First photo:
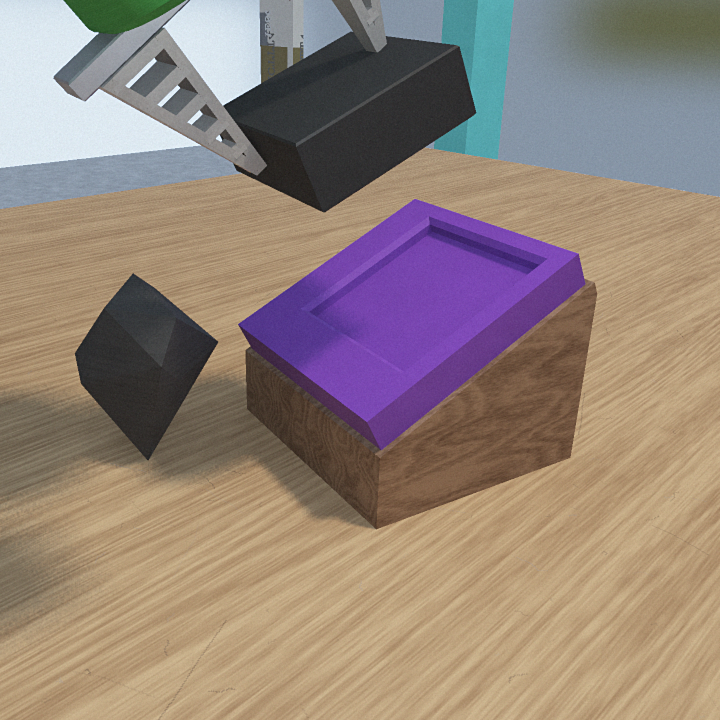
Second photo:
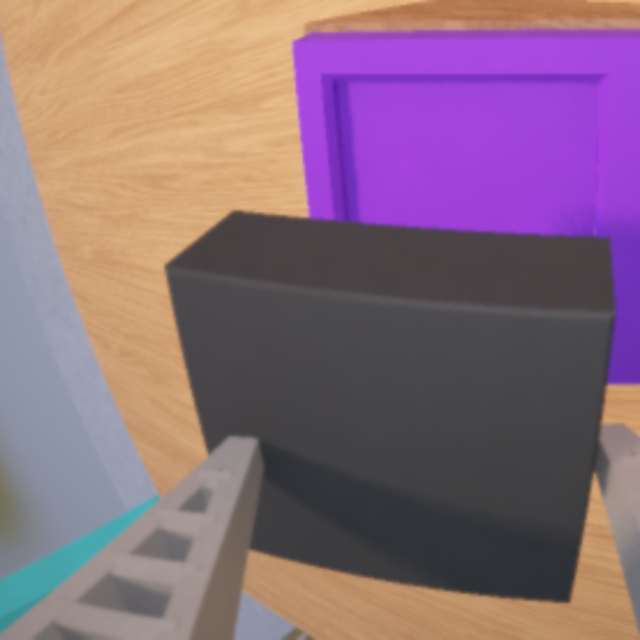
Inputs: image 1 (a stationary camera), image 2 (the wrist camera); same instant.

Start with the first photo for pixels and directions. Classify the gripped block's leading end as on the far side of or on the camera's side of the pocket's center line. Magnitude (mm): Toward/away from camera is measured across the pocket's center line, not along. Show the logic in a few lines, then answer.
The first photo: leading end at (350,145), pocket at (416,285)
The second photo: leading end at (416,381), pocket at (464,209)
Let g be the gap along the axis, d the offset away from the first photo's camera, and s the offset to the right in the first photo
s ≈ -3.6 mm
In the first photo it looks 49.5 mm out along the axis: 0.84 g + 0.54 d = 49.5
In the second photo it looks 30.0 mm out along the axis: 0.43 g + 0.9 d - 0.1 s = 30.0
Solving: g = 54.5 mm, d = 6.9 mm
=> far side, 6.9 mm
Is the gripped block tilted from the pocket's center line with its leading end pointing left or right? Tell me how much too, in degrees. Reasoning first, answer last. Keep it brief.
Leading end at (350,145)
20 mm back along its center line: (328,86)
If it were straight, that would be at (327,86)
The difference has a component of 1.6 px right
At about 3.29 px/mm, that's 1.6 / 3.29 = 0.5 mm
Its tail end leans asin(0.5 / 20) = 1° that way, so its leading end points left
=> left, 1°
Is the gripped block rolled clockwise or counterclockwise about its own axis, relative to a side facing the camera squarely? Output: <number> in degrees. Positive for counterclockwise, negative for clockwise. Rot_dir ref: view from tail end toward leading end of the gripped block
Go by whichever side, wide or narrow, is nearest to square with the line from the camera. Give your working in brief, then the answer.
Across its leading end, its midline runs from (278,190) to (418,102)
Square to the camera, that would run from (267,177) to (434,112)
So it's rolled about 26° counterclockwise
=> +26
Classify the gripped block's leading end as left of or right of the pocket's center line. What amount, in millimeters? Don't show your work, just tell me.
left, 3.6 mm
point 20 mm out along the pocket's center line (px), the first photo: (398,239)
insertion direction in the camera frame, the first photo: [0.35, 0.73, 0.59]
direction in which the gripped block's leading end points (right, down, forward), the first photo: [0.32, 0.73, 0.60]
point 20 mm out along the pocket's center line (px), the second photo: (449,248)
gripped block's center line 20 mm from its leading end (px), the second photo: (384,461)
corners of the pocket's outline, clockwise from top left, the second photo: (329,82), (600,82), (589,323), (351,310)
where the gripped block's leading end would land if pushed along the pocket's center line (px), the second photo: (466,239)
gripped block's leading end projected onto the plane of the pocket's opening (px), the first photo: (403,279)
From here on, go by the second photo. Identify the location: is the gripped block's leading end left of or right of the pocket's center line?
right
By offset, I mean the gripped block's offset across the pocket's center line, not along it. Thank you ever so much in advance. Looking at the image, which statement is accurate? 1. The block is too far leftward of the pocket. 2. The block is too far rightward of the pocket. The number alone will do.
2
